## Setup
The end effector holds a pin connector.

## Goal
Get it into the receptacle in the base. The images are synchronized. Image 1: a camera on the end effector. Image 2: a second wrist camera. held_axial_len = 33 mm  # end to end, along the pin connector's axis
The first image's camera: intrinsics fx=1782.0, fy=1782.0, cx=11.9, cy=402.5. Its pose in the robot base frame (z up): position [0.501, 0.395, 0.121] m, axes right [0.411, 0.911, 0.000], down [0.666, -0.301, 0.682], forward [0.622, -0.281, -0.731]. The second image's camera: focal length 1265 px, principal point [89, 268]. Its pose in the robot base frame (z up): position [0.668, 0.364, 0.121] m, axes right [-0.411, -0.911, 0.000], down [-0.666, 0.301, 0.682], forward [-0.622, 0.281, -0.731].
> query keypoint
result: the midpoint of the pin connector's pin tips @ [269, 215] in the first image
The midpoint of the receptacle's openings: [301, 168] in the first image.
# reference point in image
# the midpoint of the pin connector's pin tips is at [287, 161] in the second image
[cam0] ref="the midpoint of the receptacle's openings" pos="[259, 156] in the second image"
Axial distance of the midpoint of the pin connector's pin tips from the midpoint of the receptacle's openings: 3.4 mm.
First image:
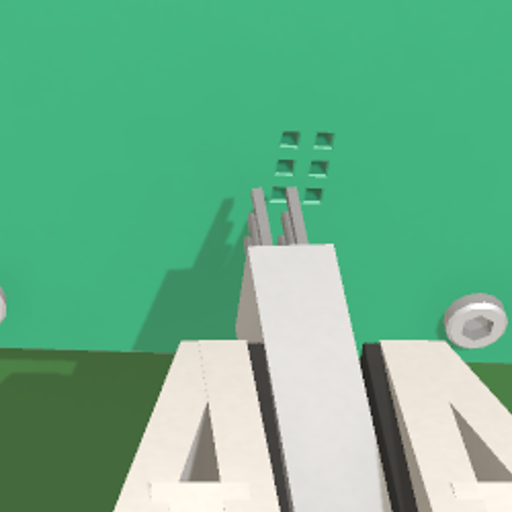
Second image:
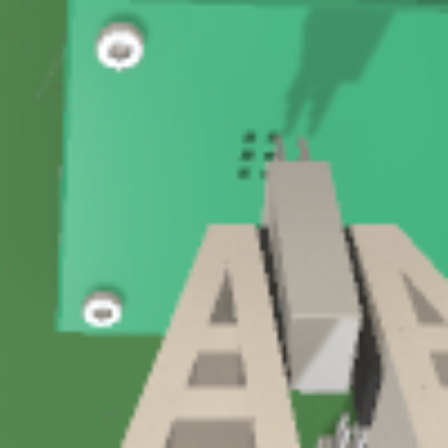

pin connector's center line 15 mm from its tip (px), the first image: [298, 368]
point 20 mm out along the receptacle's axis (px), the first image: [337, 342]
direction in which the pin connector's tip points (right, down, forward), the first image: [-0.04, -0.77, 0.63]
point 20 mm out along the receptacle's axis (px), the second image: [278, 281]
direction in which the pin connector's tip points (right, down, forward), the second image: [0.04, -0.58, 0.82]
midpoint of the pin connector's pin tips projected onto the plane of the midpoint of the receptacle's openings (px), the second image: [284, 142]
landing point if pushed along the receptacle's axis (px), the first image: [265, 188]
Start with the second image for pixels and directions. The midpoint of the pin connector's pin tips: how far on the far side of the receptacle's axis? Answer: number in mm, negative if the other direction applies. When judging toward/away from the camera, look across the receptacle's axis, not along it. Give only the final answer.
-1
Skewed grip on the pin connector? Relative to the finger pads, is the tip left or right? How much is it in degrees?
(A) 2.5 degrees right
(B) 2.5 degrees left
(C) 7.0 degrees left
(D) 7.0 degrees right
A
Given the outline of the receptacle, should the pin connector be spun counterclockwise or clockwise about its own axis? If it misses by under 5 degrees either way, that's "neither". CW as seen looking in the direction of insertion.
neither
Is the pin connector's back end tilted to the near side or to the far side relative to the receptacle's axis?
near side
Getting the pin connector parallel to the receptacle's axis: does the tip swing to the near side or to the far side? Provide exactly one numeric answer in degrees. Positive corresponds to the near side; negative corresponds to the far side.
8.1
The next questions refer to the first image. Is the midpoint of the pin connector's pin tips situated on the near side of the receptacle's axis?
no
